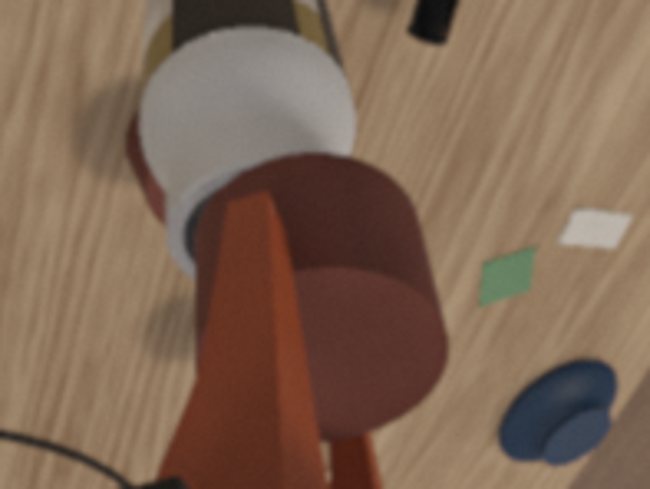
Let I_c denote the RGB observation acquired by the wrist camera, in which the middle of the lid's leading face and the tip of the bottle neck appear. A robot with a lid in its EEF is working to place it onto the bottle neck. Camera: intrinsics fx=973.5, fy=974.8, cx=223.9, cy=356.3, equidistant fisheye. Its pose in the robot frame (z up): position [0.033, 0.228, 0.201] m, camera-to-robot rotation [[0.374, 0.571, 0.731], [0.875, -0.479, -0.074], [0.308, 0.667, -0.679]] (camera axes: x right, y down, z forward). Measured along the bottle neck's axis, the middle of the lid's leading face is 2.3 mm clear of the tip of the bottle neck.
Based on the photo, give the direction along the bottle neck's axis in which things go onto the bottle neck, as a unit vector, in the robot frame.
[0.00, 0.29, -0.96]
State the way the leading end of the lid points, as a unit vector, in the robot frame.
[0.07, 0.29, -0.96]
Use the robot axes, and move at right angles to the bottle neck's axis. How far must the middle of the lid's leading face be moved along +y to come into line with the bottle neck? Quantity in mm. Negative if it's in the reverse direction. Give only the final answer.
-6
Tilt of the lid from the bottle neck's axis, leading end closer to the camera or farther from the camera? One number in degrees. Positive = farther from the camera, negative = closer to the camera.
3.9
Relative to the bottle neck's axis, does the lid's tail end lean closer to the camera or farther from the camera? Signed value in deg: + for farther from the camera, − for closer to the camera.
-3.9
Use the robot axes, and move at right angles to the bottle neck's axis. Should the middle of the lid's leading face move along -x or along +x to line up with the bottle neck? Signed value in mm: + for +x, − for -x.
-2
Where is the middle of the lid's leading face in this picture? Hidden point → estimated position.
(308, 243)
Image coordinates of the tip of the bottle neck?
(259, 235)
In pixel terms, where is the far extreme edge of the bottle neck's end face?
(267, 295)
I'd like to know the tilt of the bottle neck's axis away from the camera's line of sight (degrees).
44.1
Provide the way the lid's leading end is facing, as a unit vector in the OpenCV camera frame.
[-0.02, -0.73, 0.68]
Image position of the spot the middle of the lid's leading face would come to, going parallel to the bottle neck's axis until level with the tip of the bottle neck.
(306, 232)
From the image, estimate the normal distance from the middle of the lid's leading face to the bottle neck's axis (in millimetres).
7
